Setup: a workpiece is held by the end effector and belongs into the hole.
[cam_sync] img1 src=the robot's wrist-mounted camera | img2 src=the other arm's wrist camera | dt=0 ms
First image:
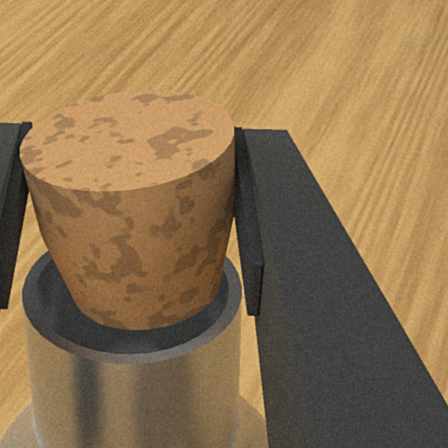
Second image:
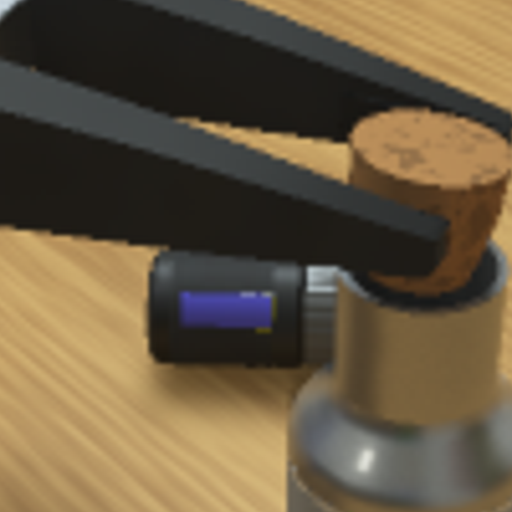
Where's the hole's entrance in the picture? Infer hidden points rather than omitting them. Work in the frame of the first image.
(131, 287)
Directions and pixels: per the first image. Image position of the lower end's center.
(146, 284)
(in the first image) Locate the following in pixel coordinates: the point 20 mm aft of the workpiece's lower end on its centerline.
(130, 163)
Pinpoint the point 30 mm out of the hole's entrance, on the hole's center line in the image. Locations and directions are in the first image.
(125, 108)
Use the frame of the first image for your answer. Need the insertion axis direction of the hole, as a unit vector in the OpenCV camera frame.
[0.03, 0.88, 0.47]
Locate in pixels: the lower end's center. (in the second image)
(414, 262)
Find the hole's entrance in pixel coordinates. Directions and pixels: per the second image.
(423, 264)
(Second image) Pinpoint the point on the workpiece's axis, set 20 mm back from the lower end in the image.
(429, 167)
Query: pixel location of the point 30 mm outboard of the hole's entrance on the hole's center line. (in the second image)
(431, 123)
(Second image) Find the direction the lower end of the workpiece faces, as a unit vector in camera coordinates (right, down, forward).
[-0.08, 0.84, 0.54]
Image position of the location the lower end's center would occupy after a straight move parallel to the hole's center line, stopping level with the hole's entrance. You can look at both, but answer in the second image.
(414, 268)
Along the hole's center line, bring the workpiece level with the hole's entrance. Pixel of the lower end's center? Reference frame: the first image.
(146, 291)
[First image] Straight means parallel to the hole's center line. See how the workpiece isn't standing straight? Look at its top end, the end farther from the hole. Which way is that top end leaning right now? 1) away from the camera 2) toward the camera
1
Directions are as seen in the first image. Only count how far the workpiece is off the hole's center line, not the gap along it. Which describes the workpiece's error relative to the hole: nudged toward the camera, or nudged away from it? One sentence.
It's nudged toward the camera.
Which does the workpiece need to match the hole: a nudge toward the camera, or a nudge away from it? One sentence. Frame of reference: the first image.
It needs a nudge away from the camera.
